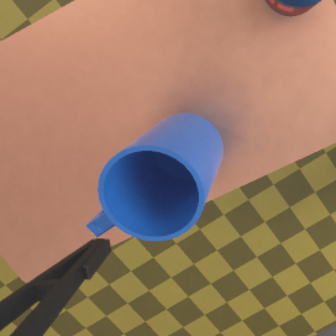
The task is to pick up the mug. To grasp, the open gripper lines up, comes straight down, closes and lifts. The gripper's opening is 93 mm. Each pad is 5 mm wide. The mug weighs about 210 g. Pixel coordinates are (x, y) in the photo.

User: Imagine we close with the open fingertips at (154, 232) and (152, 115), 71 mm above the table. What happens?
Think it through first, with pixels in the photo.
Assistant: Way in: clear.
The fingers overlap it by 31 mm from their tips.
Width at the pads: 66 mm
Once gripped, the pads press on it about 20° from head-on.
Weight: about 210 g
Center of mass: (168, 169), 4 mm horizontally from the middle of where it's gripped
The pads can hold that.
Answer: It's held firmly, and lifts cleanly.
